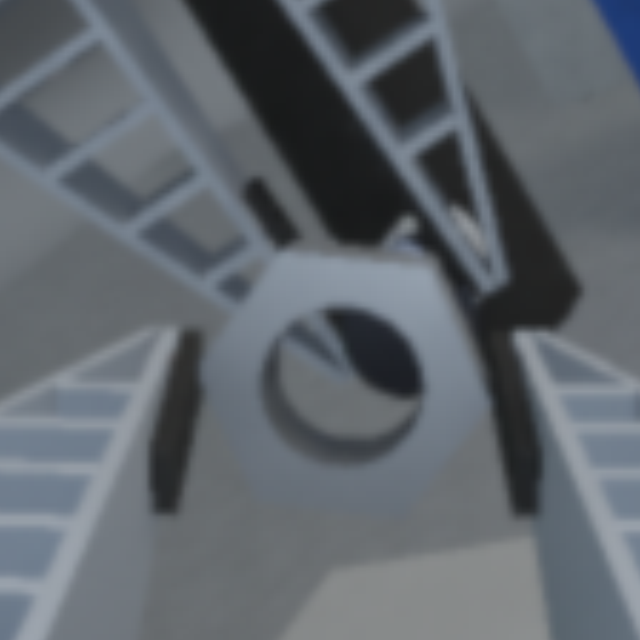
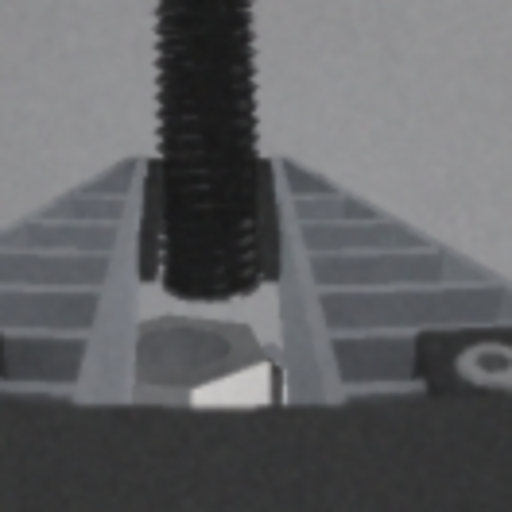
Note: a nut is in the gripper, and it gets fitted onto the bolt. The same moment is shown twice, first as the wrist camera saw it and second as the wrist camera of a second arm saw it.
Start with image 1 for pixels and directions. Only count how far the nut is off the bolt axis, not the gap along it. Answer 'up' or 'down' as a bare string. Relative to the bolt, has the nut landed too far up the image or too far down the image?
down

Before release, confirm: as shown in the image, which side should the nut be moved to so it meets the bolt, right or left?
Right

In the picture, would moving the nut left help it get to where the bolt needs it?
No
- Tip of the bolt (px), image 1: (407, 333)
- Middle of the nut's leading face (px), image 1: (354, 364)
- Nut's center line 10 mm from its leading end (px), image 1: (345, 380)
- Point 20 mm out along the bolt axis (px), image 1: (396, 362)
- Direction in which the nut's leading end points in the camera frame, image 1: [0.08, 0.02, 1.00]
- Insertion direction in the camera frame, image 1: [0.08, 0.02, 1.00]
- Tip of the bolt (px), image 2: (211, 285)
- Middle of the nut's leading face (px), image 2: (177, 347)
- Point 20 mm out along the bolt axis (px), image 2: (214, 399)
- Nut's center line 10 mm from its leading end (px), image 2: (180, 403)
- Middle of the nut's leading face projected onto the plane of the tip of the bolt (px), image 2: (175, 289)
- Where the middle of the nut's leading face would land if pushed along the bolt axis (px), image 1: (361, 350)

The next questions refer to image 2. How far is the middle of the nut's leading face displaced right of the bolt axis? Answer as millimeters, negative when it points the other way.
-5.5

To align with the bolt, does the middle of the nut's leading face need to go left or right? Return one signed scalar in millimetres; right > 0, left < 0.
5.5
